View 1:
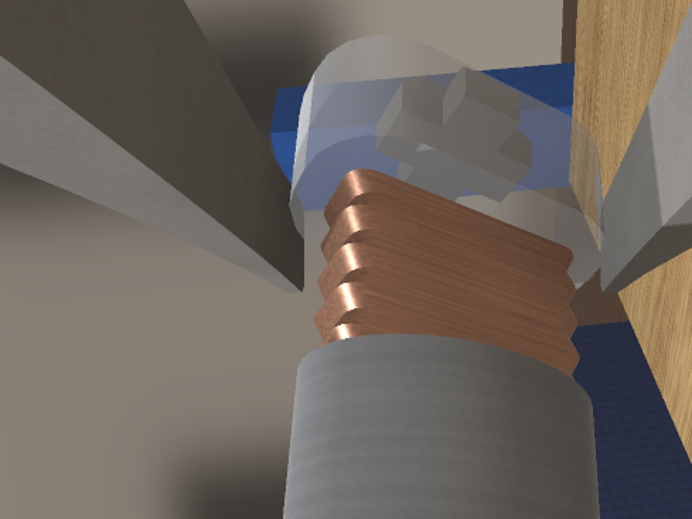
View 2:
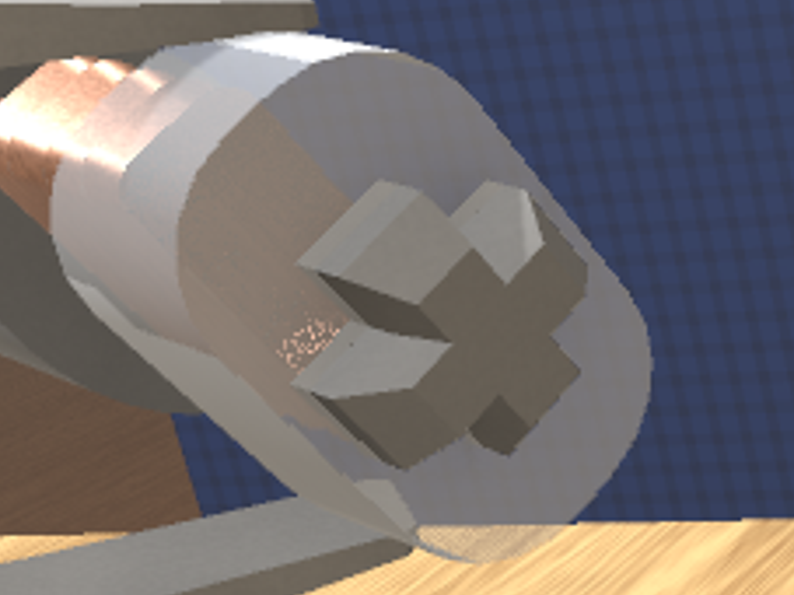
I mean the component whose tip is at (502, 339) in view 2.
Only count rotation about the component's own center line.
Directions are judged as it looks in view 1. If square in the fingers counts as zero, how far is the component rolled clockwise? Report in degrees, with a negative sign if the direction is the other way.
30

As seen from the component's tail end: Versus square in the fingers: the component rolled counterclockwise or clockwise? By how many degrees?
clockwise, 30 deg
